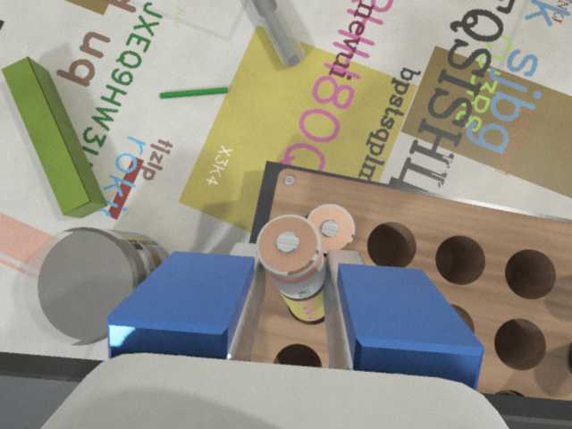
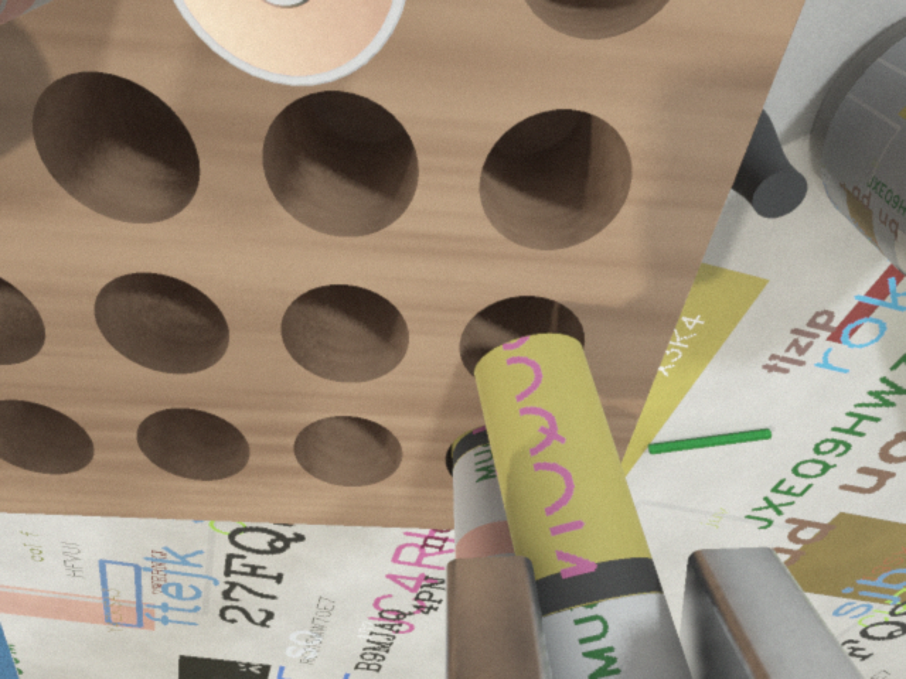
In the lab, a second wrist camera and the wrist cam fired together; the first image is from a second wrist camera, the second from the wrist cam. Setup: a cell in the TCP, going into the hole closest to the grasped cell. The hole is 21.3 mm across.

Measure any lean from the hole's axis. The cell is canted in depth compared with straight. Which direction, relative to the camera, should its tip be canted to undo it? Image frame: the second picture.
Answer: Away from the camera

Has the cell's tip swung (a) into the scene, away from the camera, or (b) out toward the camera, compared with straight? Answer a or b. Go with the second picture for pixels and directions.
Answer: b

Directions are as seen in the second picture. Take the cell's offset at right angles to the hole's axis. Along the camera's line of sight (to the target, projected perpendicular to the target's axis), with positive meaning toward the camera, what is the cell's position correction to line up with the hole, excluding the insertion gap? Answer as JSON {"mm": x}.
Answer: {"mm": 0.7}

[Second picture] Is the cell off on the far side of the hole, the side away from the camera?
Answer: Yes

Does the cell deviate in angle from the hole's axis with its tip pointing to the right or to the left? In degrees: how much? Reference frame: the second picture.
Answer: 5° left
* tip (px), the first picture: (309, 299)
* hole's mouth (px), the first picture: (311, 299)
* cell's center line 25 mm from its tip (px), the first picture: (303, 283)
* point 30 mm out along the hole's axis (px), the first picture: (314, 309)
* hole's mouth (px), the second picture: (521, 346)
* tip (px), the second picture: (527, 361)
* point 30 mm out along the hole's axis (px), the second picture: (545, 492)
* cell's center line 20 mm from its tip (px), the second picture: (559, 476)
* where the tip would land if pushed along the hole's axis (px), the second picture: (525, 348)
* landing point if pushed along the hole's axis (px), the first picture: (309, 298)

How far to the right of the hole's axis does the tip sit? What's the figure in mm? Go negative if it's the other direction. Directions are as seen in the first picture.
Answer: -0.6

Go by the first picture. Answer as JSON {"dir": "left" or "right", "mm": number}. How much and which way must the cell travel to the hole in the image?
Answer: {"dir": "right", "mm": 0.6}
